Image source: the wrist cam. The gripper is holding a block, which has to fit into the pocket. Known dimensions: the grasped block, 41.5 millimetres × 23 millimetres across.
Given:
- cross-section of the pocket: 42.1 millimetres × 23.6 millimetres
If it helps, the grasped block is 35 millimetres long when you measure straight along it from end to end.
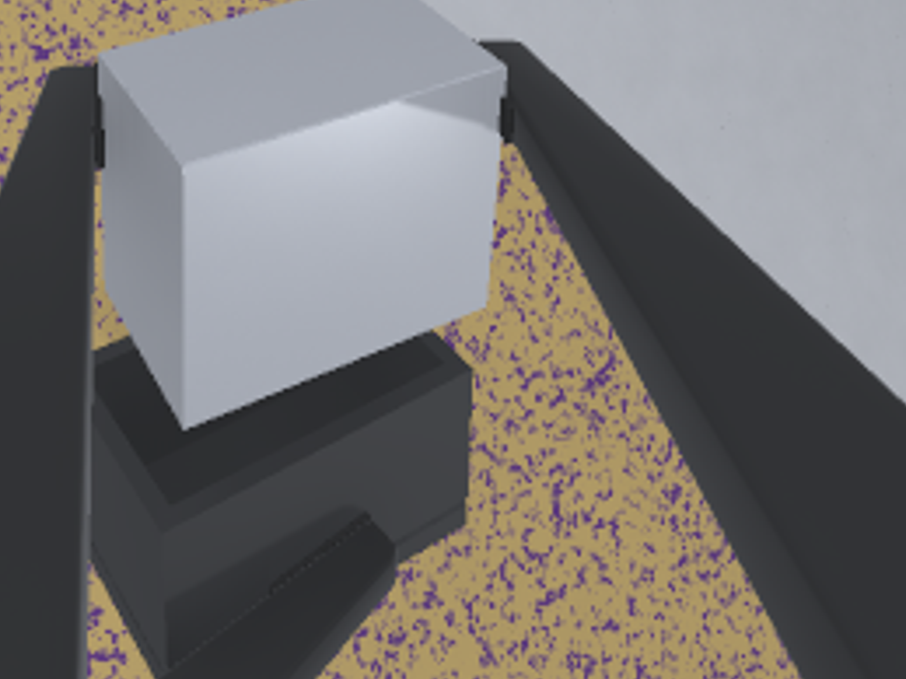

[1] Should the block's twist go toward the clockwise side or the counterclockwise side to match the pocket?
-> counterclockwise

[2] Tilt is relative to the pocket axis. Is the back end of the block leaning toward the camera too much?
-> Yes

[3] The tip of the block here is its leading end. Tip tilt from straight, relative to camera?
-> 2.2° away from the camera.

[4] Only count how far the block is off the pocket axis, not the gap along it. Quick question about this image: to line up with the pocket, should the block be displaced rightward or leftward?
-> It should be displaced leftward.

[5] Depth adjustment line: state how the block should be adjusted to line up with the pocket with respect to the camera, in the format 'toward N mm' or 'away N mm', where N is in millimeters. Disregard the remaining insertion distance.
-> away 6.2 mm

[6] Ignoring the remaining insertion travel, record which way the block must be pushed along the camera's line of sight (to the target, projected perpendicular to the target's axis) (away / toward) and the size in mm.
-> Away, 6.2 mm

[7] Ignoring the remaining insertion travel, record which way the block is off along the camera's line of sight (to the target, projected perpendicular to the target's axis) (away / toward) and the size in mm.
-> Toward, 6.2 mm

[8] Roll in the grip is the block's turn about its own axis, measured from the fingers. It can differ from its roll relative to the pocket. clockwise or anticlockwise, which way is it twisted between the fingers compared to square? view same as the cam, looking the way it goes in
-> anticlockwise

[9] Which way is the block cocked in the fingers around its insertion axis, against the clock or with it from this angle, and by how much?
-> Against the clock, 22.4°

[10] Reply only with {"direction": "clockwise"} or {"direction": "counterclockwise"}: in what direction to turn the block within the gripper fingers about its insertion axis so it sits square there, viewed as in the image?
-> {"direction": "clockwise"}
